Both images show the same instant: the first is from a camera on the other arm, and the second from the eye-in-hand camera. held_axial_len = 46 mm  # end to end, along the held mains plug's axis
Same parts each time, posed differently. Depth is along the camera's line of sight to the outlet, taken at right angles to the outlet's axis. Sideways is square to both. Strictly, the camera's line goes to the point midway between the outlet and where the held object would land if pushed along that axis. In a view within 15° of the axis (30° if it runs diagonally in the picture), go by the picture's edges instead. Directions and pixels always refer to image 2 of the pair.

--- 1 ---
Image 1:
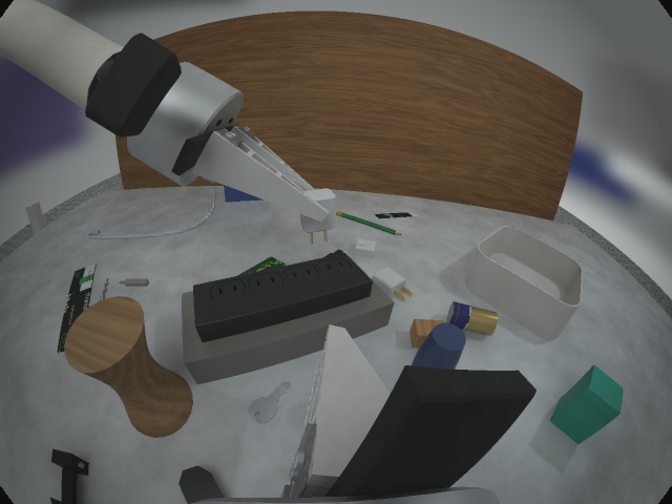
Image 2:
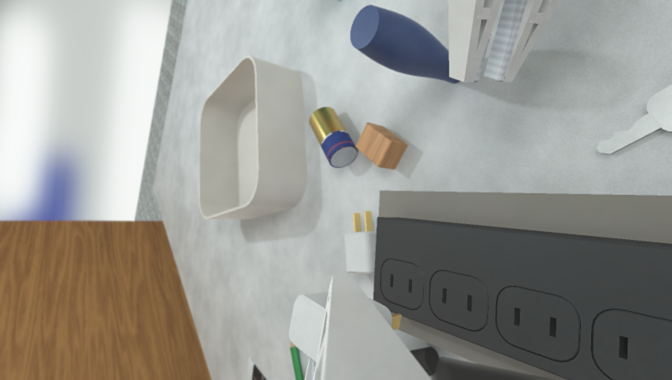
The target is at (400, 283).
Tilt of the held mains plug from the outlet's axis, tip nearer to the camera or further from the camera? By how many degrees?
further, 6 degrees
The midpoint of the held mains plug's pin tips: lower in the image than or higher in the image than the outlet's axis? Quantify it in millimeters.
lower, 13.2 mm
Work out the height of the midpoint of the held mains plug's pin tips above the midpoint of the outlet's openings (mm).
23.8 mm

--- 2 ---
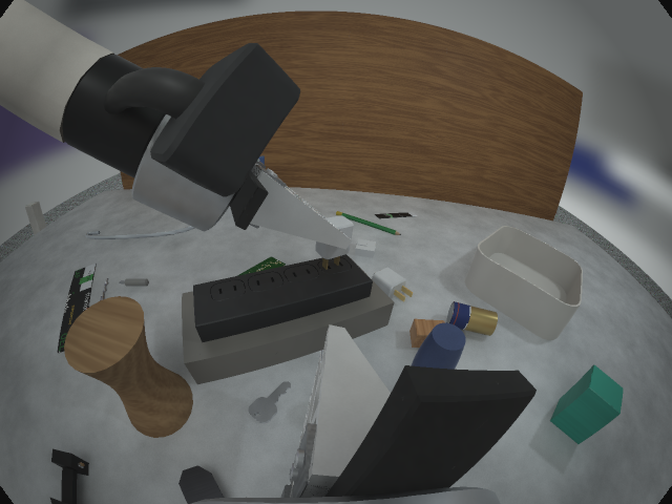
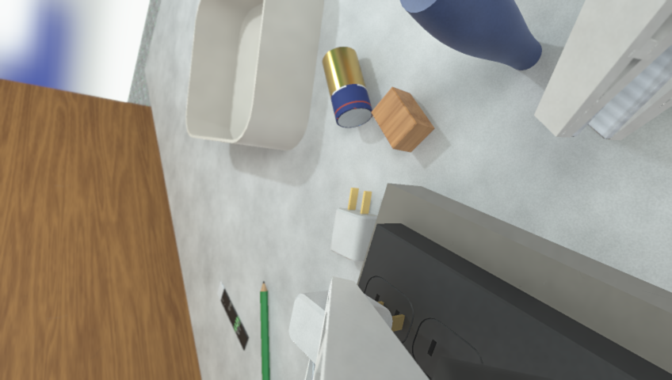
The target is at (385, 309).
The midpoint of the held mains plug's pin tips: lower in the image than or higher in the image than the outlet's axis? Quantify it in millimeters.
lower, 3.1 mm
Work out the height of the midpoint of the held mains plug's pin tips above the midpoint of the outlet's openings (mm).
0.4 mm

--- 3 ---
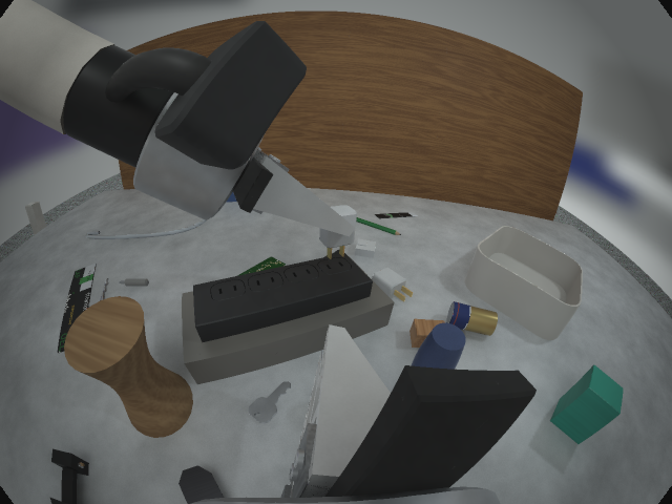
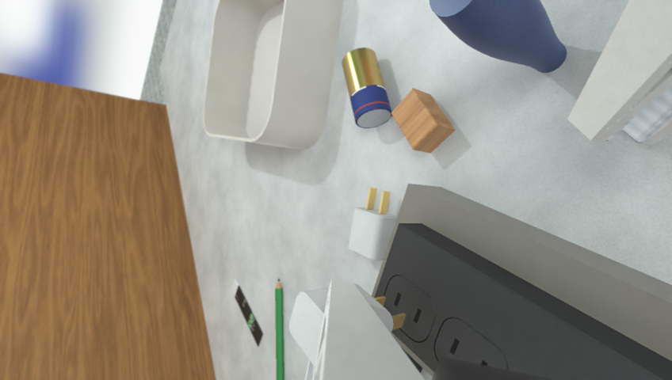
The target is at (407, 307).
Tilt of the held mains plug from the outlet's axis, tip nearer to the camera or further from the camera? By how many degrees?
0 degrees
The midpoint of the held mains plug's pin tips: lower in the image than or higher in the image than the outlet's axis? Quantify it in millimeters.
0.0 mm
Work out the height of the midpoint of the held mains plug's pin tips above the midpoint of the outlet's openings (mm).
9.8 mm

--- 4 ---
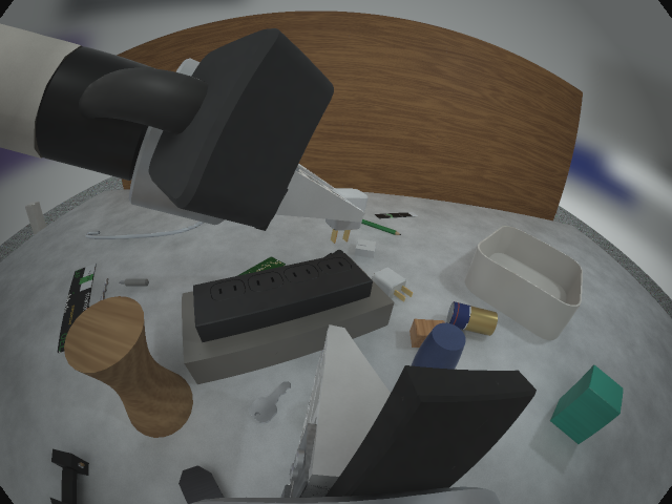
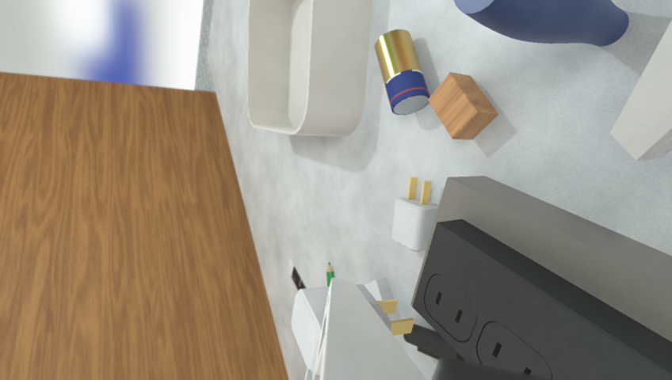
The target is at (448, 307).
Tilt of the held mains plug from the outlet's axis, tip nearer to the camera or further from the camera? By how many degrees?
nearer, 2 degrees
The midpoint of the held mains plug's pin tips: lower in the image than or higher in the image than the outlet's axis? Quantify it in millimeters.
higher, 2.2 mm
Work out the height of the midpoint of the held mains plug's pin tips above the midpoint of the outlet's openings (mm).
26.2 mm

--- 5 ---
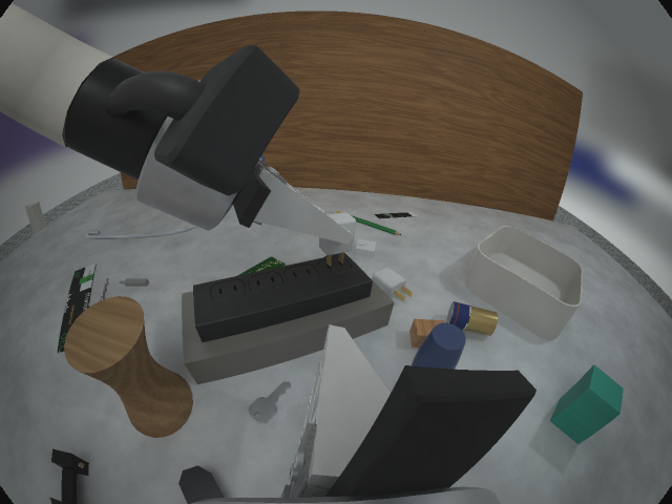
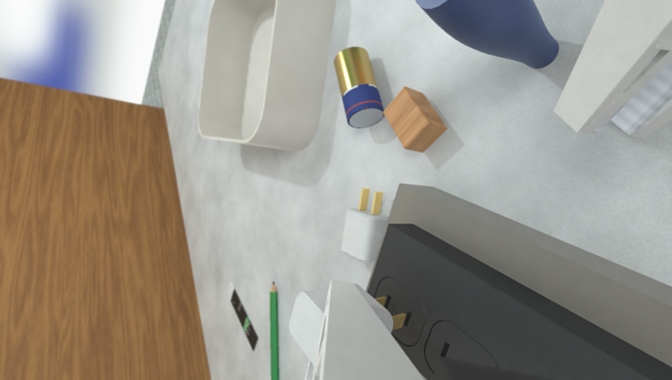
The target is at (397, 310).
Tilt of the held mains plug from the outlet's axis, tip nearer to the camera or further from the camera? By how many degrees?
0 degrees
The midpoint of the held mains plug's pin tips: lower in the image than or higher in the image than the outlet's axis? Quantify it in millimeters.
0.0 mm
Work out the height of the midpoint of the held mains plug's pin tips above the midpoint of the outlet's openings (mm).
2.6 mm
